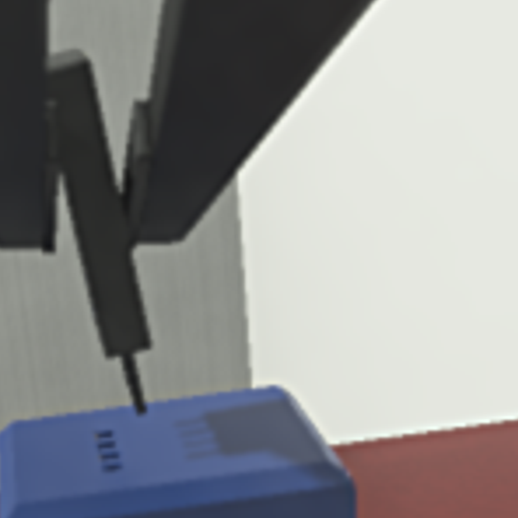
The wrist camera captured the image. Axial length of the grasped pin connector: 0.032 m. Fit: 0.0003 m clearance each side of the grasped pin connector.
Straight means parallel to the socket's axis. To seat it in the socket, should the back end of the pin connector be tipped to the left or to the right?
right

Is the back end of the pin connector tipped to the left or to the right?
left

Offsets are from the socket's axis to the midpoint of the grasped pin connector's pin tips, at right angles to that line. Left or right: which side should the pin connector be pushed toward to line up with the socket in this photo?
left

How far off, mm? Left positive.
-3.4 mm

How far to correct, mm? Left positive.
3.4 mm
